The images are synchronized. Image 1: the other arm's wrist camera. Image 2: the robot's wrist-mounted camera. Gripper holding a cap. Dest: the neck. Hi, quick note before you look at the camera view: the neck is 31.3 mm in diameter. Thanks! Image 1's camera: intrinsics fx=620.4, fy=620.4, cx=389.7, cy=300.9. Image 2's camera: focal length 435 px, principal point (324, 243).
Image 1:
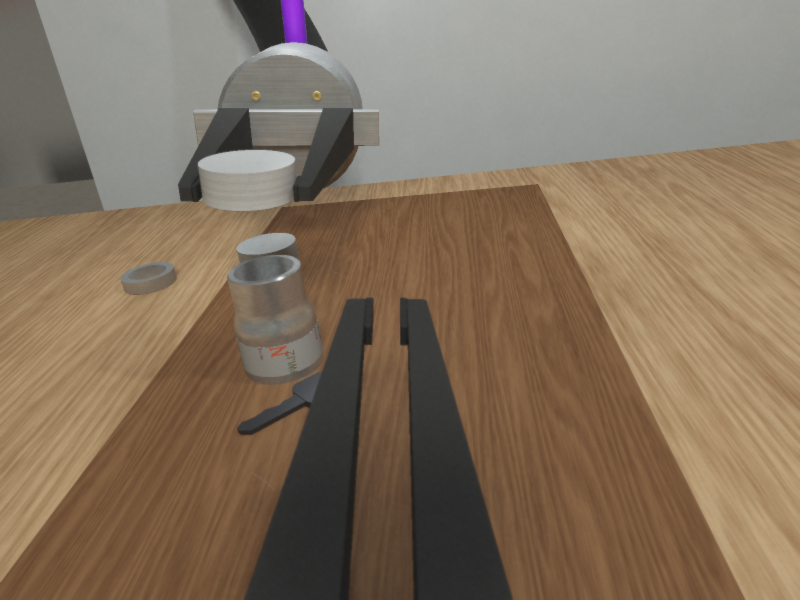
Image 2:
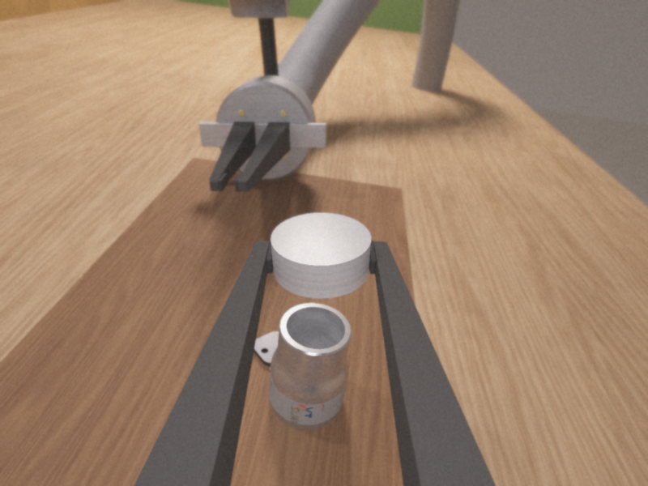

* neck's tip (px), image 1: (263, 268)
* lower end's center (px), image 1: (250, 196)
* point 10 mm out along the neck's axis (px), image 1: (258, 246)
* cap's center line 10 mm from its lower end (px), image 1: (248, 172)
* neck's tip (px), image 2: (315, 326)
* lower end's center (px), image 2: (321, 268)
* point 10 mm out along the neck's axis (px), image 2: (318, 309)
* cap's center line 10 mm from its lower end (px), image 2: (321, 246)
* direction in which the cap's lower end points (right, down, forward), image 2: [0.00, 0.85, 0.53]
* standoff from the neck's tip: 31 mm
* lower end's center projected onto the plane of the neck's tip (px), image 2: (313, 326)
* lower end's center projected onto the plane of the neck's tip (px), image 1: (266, 268)
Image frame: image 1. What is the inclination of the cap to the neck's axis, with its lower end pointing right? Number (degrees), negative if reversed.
-6
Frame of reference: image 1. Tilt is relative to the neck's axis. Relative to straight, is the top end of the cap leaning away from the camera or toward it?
It leans 3 degrees toward the camera.
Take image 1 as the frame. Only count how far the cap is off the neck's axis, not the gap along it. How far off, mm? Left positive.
-1 mm
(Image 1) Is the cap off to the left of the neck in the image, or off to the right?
It's off to the right.
